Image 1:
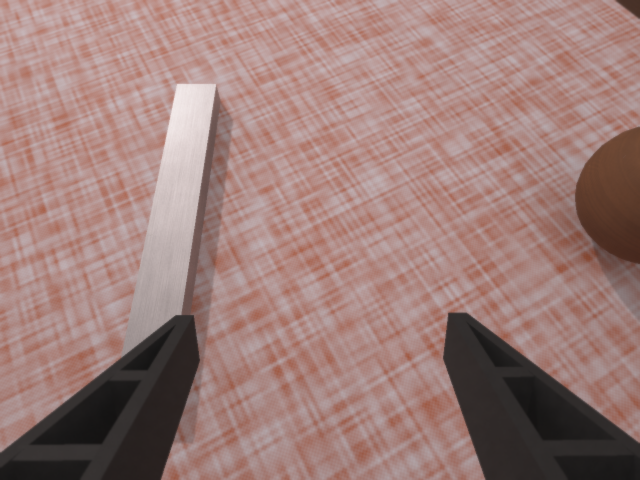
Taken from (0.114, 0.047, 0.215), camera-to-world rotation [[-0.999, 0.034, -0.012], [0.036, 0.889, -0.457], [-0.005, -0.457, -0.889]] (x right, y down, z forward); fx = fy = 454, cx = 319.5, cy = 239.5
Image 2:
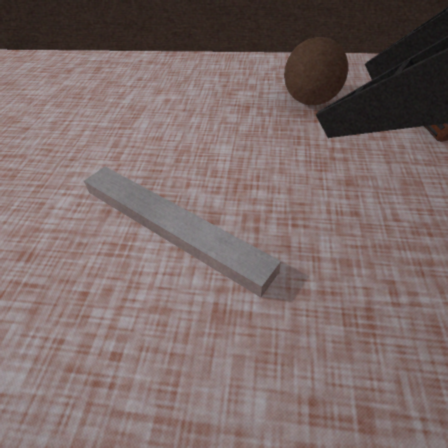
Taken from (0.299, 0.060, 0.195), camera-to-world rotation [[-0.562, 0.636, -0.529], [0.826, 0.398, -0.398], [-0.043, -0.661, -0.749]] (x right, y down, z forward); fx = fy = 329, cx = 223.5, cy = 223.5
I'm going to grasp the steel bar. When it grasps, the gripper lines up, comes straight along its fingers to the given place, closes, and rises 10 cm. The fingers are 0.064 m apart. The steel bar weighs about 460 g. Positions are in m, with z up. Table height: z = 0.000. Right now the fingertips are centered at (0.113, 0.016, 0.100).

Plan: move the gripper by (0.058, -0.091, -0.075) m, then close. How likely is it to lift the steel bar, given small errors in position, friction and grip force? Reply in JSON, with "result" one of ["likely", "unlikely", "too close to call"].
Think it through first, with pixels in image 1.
Open fingertips: (133, 201) and (262, 200)
Their height above the table: 0.025 m
Way in: clear.
Between the pads: nothing. They close 0.007 m to the side of it.
Answer: {"result": "unlikely"}

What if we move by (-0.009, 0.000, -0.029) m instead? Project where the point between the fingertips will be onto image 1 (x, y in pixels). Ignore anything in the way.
(350, 360)

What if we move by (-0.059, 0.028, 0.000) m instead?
(580, 445)

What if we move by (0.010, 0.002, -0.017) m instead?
(288, 360)

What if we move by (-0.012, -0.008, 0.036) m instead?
(378, 243)

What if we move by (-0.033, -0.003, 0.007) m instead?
(453, 313)

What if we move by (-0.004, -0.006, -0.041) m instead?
(333, 350)

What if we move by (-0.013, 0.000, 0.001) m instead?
(372, 334)

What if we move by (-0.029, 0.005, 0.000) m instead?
(436, 354)
